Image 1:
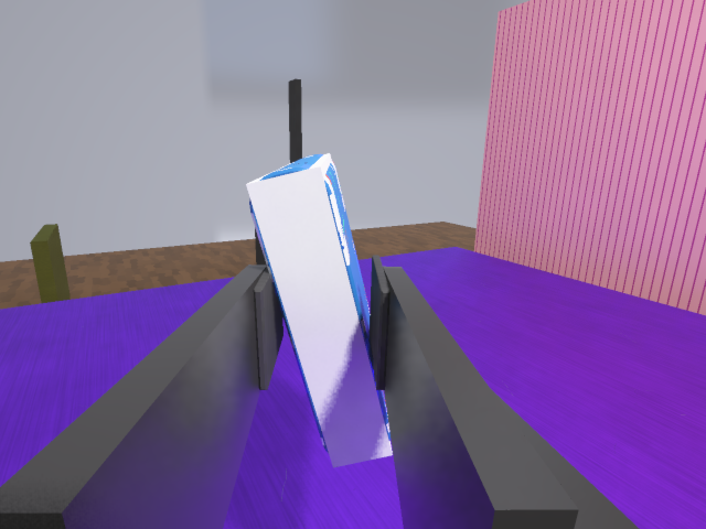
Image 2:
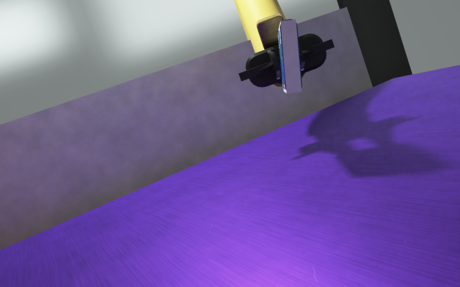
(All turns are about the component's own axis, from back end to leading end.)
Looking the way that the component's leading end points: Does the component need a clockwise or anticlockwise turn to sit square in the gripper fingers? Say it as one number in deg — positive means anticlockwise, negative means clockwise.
-14.3
